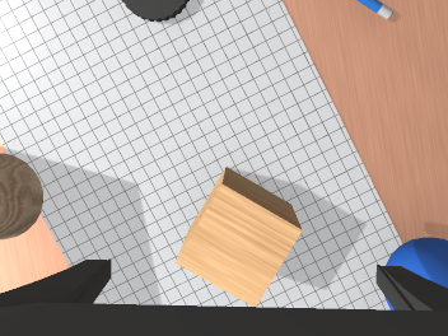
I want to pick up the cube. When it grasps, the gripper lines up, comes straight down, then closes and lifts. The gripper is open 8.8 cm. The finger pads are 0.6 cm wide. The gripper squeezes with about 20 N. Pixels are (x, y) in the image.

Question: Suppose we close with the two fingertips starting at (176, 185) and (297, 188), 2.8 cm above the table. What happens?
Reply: It slips out as the fingers close.
